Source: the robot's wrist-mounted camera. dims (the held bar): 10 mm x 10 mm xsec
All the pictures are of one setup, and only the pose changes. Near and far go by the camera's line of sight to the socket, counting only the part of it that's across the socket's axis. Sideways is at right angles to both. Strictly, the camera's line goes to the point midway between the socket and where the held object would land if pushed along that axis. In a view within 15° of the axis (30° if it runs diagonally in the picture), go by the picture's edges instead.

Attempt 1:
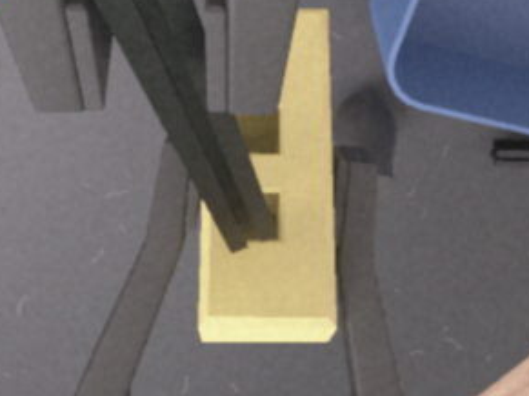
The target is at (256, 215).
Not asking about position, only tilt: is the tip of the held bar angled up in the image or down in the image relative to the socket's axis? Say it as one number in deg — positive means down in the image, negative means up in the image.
4.0
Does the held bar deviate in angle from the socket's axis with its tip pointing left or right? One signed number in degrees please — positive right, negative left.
8.2
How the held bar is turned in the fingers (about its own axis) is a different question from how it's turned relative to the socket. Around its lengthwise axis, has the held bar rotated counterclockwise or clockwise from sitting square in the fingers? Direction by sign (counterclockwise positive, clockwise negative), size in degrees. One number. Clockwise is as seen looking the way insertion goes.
19.3
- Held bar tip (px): (246, 222)
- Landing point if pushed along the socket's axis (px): (246, 233)

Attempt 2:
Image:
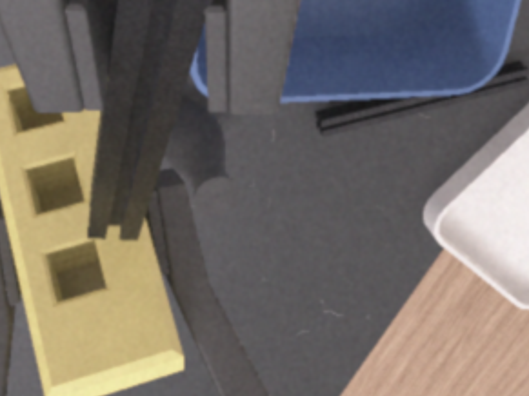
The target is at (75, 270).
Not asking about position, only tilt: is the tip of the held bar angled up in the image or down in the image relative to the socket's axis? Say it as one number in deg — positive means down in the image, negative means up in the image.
2.1
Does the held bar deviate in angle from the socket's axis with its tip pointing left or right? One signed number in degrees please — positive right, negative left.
-6.9
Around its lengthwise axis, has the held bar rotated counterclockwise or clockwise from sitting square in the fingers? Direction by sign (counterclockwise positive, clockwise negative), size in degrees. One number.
0.3
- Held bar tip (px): (114, 215)
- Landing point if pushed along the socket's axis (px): (117, 228)

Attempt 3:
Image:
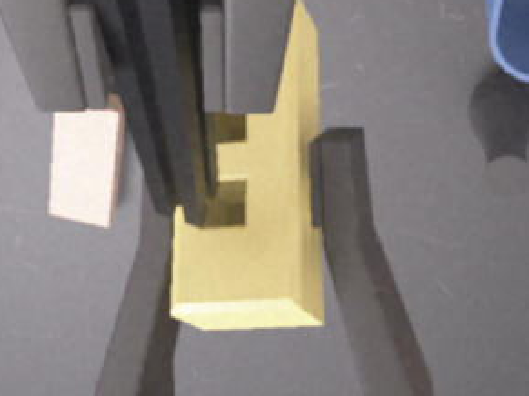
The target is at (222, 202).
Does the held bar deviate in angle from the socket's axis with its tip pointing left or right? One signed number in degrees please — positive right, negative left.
-17.2
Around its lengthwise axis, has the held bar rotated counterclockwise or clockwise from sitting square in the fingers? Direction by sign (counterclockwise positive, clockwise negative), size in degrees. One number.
-19.6
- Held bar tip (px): (187, 198)
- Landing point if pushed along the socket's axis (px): (208, 213)

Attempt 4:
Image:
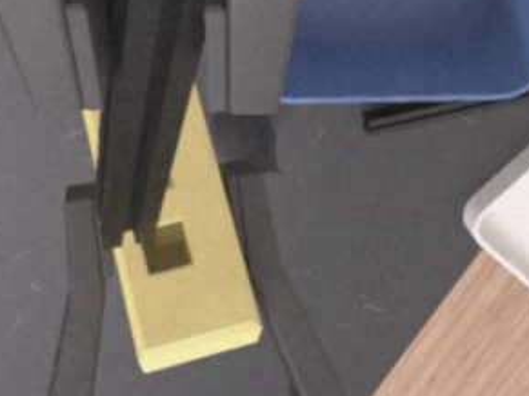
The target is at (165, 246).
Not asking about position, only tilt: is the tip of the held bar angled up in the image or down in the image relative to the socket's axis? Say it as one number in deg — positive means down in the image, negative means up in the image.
3.1
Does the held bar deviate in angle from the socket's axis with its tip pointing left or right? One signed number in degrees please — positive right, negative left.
-6.7
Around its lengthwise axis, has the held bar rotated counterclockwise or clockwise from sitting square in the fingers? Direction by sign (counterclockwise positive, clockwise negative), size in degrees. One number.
14.7
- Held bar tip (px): (123, 221)
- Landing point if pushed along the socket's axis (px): (133, 254)

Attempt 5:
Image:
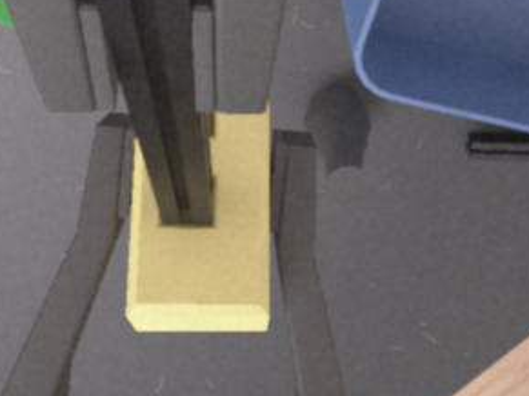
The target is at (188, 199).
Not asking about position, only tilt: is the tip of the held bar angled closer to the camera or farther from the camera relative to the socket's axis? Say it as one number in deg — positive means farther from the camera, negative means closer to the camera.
0.0
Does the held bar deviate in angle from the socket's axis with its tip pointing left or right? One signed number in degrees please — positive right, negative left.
0.0
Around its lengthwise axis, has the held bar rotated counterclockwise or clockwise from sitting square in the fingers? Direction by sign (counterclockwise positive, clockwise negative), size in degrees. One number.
0.0
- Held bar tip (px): (187, 198)
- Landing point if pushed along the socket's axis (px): (188, 199)

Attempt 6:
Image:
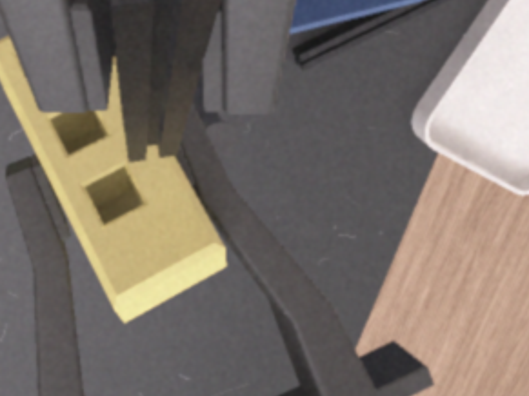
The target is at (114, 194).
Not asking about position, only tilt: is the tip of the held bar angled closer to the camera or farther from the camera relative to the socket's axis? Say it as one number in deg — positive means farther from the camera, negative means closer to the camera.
11.5
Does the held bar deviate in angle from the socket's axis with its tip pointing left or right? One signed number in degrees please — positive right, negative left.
-1.6
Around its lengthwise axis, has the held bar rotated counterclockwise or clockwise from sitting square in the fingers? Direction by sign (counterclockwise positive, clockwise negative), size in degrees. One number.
9.9
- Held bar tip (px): (149, 135)
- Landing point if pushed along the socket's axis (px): (159, 172)

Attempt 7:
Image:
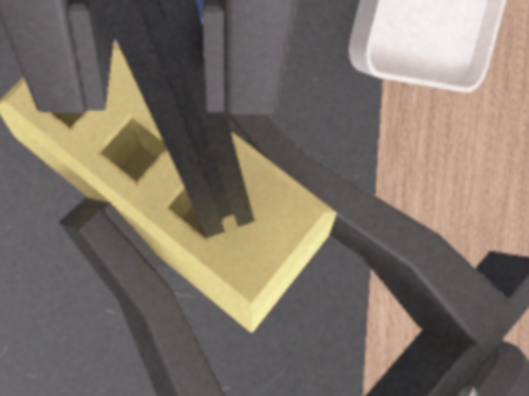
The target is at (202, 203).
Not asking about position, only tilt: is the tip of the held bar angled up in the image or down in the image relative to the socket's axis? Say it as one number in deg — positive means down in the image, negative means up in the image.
1.4
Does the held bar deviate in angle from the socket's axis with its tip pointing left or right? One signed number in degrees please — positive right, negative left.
5.0
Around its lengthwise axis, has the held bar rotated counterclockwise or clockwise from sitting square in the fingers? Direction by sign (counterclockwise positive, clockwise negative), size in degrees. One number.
18.8
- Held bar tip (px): (223, 206)
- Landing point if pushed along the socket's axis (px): (224, 214)

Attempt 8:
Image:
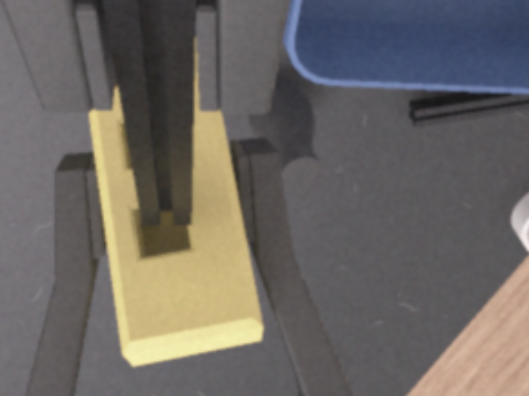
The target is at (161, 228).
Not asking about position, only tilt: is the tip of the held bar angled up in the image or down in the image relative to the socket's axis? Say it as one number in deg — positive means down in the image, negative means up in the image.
0.5
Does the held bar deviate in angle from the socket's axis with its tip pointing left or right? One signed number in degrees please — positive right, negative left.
-2.8
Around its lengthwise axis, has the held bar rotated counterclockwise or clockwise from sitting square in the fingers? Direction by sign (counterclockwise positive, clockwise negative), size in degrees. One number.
0.7
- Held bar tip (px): (167, 201)
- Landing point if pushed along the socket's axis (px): (168, 204)
